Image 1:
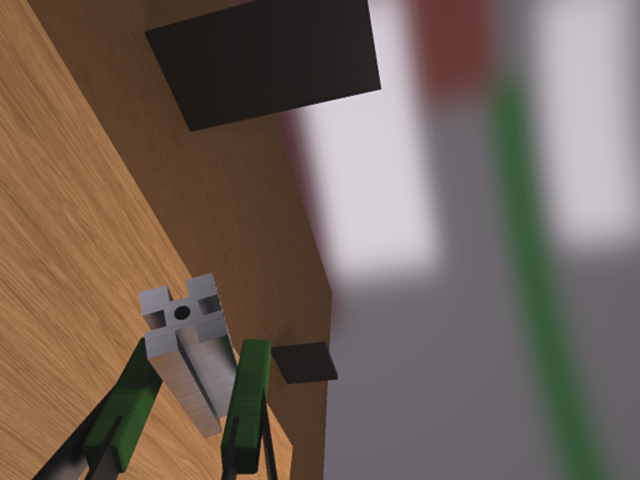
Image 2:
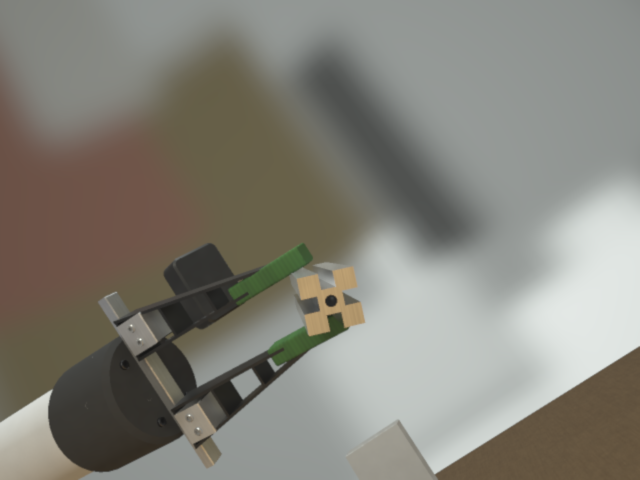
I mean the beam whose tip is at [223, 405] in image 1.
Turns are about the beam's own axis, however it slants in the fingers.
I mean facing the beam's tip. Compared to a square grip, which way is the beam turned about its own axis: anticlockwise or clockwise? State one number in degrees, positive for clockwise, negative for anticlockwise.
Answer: 20
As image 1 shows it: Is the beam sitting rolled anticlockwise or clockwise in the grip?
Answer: Anticlockwise
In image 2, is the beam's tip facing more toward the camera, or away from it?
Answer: Toward
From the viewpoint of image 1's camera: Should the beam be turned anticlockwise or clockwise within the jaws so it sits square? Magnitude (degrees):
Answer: Clockwise, 20 degrees
